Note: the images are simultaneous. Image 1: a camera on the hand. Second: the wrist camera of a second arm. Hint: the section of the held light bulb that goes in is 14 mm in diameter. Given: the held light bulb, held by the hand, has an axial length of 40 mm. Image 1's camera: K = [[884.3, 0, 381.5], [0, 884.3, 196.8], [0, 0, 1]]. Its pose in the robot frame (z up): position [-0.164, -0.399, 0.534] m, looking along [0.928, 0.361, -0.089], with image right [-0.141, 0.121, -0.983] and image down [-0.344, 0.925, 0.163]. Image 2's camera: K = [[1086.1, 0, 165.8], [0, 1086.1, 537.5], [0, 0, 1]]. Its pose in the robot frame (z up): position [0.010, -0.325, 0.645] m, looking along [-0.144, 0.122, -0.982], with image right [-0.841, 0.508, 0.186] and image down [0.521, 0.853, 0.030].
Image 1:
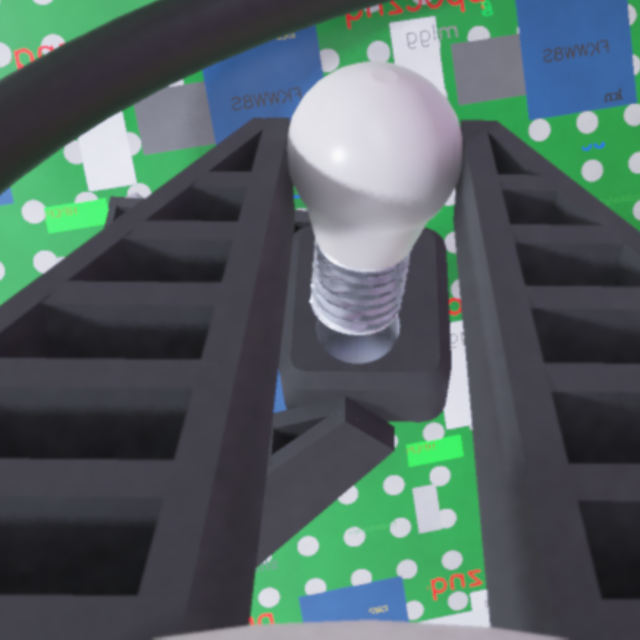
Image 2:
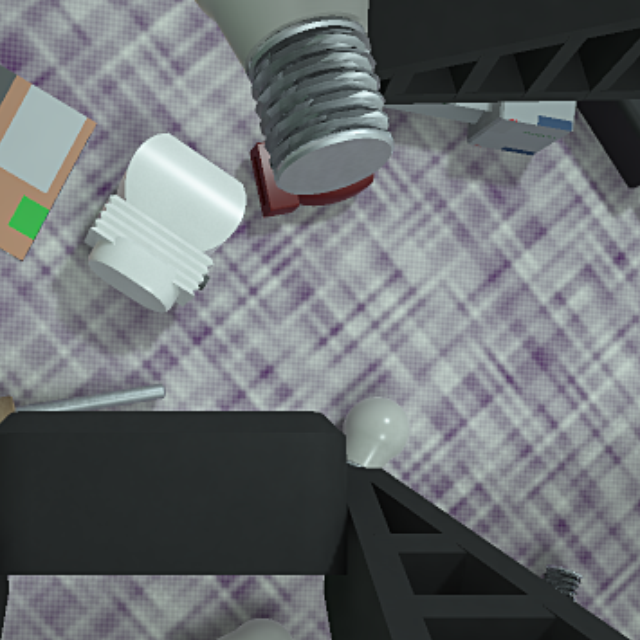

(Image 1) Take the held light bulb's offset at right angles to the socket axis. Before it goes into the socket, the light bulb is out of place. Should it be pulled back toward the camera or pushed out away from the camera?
Pushed out

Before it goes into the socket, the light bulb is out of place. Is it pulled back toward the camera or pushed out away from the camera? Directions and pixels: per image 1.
Pulled back

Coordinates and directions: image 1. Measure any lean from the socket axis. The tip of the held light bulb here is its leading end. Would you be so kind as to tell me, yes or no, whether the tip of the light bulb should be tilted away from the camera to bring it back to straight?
Yes

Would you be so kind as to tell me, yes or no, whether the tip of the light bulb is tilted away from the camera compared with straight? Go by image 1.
No

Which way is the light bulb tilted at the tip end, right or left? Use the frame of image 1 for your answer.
Left

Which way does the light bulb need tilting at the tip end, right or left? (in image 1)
Right

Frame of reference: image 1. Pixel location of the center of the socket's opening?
[358, 325]

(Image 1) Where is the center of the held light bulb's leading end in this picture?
[355, 302]

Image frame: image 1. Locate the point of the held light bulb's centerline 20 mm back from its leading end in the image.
[368, 202]

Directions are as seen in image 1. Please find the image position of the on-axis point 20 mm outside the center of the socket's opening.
[357, 266]

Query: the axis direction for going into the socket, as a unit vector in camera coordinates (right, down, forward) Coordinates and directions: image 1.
[-0.01, 0.61, 0.79]

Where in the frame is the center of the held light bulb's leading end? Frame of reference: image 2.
[334, 167]

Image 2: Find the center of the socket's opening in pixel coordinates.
[224, 425]

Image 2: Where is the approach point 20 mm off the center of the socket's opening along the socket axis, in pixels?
[224, 243]

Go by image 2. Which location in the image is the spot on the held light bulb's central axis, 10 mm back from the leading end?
[313, 83]

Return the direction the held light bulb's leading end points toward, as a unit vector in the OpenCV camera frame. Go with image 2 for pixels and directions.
[0.22, 0.97, -0.11]

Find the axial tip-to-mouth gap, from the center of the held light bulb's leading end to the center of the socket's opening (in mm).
28.5

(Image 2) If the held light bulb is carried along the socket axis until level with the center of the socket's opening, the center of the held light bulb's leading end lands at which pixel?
[335, 425]

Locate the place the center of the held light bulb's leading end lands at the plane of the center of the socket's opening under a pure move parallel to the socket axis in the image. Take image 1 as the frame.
[357, 386]

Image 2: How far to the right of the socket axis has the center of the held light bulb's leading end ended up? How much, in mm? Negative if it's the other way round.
+12.1

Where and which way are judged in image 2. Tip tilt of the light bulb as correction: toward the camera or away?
As correction, the tip should be tilted 4° away from the camera.

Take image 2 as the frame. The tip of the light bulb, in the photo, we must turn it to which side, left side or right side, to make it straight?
left

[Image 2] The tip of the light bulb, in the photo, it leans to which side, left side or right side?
right
